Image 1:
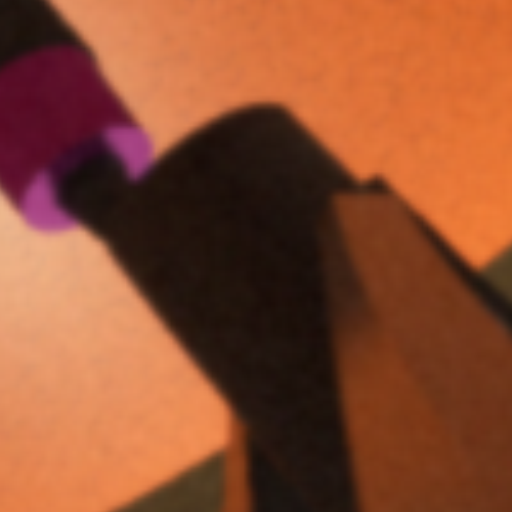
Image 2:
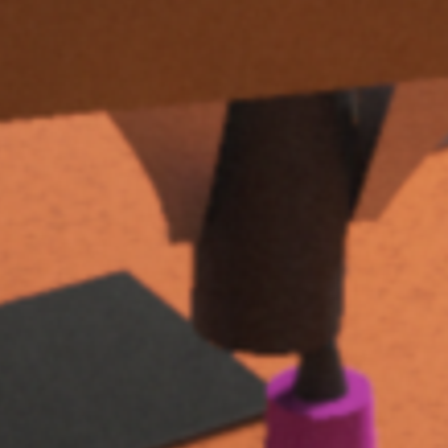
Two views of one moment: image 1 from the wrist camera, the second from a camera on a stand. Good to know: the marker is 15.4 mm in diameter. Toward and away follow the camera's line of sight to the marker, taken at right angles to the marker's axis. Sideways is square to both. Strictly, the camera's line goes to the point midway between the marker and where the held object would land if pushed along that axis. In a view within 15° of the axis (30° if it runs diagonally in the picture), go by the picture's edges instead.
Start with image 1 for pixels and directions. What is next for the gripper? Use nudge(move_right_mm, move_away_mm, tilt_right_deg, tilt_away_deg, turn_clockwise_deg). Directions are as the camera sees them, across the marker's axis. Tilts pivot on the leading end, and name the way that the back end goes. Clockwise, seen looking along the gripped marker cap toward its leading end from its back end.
nudge(-7.5, 1.7, 1, -2, 0)

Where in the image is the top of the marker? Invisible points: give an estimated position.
[132, 236]

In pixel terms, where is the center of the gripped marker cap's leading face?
[200, 184]

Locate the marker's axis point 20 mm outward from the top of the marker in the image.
[268, 399]

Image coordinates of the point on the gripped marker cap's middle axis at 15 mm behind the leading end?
[307, 305]

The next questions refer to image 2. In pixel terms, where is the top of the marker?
[320, 341]

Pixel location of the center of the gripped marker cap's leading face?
[267, 322]

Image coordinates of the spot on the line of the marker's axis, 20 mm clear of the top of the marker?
[321, 200]

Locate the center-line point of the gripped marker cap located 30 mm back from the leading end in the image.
[273, 105]

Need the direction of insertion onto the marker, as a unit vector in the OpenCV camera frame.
[-0.02, 0.85, 0.53]

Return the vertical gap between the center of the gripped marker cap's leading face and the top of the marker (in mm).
1 mm

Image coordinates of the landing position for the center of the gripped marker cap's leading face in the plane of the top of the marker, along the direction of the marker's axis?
[267, 329]

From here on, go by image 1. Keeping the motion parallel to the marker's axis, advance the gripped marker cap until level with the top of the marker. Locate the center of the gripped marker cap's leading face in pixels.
[194, 176]
